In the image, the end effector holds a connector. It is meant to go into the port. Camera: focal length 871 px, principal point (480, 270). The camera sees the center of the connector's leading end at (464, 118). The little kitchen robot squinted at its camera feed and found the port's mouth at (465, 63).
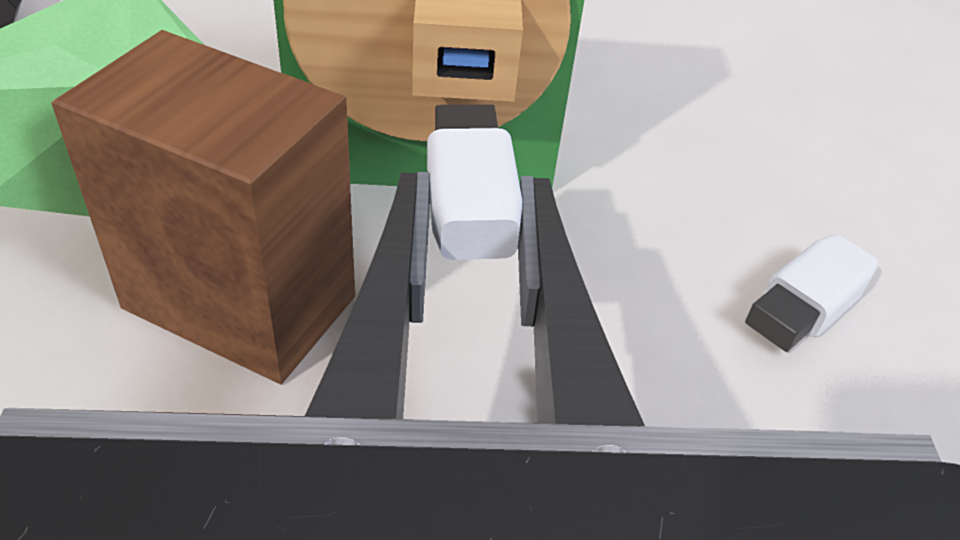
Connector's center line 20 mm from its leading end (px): (472, 183)
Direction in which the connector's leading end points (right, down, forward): [-0.09, -0.72, 0.69]
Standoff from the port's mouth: 0.0163 m
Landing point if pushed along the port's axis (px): (465, 73)

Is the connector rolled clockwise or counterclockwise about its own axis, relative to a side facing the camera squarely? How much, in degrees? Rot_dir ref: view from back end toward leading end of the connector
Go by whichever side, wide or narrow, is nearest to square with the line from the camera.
8° clockwise

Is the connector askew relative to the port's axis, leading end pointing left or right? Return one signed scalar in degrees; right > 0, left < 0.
-5

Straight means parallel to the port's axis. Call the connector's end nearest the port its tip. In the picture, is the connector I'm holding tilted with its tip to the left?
Yes

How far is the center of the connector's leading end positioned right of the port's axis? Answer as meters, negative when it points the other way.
-0.0001

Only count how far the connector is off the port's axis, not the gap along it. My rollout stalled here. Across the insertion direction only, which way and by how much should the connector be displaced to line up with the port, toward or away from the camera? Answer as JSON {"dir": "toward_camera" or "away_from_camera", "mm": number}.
{"dir": "toward_camera", "mm": 2.4}

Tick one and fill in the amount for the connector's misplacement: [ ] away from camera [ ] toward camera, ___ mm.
Away from camera, 2.4 mm

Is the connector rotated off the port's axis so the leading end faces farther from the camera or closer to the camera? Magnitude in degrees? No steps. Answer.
0°

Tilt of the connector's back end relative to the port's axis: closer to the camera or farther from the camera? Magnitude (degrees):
0°
